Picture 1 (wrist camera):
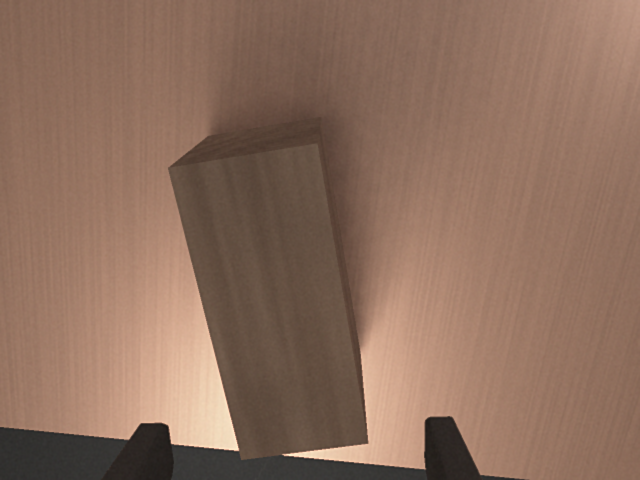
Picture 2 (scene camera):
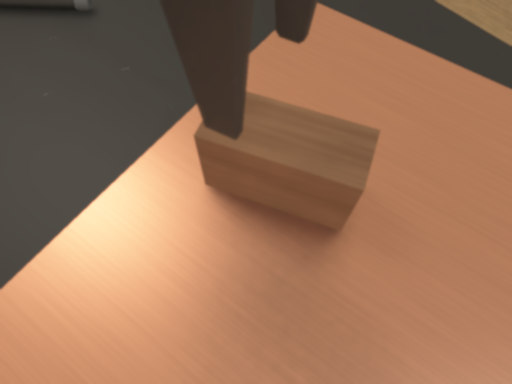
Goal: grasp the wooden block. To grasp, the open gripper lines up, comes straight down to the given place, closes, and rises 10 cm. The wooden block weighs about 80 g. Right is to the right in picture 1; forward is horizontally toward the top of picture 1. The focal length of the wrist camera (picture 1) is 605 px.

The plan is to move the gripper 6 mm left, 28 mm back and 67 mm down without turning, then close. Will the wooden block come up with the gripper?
Yes
